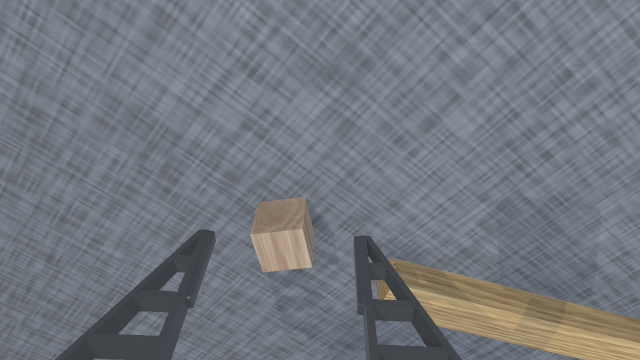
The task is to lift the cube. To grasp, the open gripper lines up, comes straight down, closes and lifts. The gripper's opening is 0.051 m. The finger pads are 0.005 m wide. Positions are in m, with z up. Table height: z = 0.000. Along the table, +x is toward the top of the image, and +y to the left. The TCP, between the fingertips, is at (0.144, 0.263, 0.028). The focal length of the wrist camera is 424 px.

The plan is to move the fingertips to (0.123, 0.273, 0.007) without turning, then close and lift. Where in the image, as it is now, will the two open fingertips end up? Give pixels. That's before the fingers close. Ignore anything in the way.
(210, 240) and (326, 244)

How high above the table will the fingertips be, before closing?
0.007 m

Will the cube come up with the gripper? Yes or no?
Yes

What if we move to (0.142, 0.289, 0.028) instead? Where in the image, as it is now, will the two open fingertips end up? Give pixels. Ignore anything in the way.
(148, 238) and (284, 244)

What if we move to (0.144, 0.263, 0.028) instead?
(215, 236) and (353, 241)
